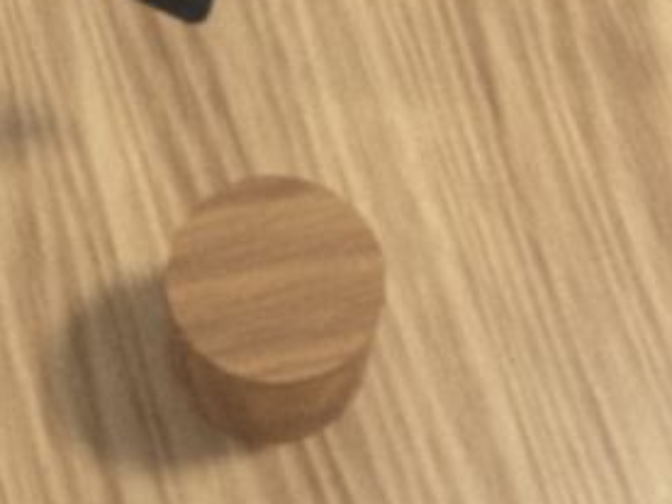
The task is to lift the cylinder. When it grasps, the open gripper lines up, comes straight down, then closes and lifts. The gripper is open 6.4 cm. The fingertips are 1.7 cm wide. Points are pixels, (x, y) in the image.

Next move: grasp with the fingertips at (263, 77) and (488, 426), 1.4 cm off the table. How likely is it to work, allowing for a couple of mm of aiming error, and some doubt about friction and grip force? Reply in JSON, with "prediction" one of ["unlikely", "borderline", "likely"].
{"prediction": "borderline"}
